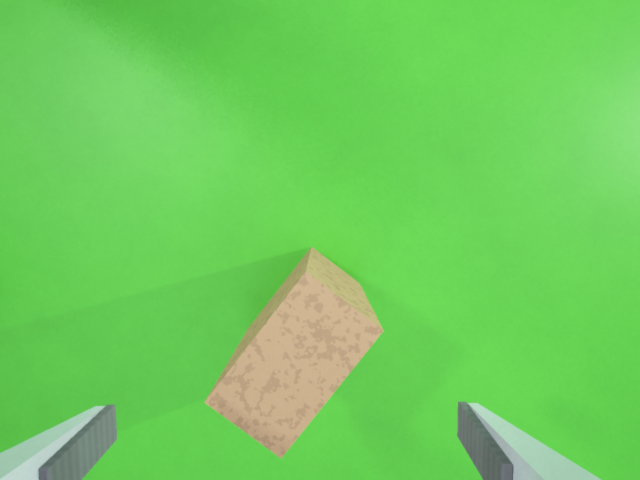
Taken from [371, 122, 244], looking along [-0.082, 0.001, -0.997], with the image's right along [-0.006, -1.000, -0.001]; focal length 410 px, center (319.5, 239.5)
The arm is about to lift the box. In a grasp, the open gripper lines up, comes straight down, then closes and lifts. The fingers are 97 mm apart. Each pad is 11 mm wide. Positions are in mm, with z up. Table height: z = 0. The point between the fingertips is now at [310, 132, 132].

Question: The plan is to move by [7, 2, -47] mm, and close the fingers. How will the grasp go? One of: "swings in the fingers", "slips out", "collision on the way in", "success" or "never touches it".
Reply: success
